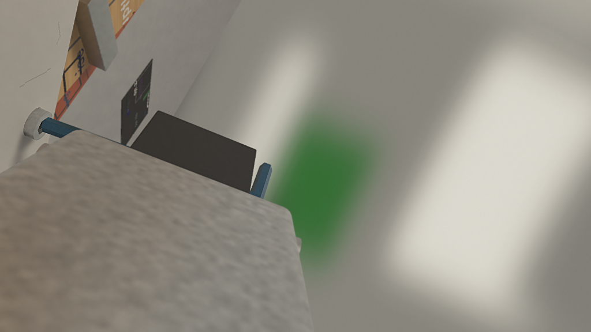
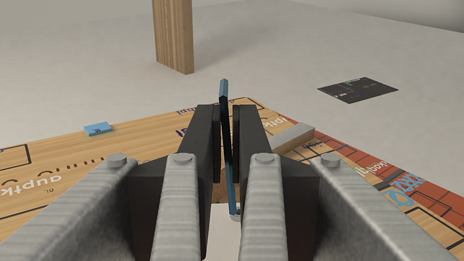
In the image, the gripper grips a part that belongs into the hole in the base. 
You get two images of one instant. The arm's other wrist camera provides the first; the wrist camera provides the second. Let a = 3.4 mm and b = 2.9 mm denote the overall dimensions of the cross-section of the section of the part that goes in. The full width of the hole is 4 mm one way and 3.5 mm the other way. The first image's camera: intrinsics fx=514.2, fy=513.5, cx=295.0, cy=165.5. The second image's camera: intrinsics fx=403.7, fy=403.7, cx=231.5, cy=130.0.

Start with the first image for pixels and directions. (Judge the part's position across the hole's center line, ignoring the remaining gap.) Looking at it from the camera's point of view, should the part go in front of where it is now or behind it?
behind

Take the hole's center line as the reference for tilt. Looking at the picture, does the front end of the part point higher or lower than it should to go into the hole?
lower
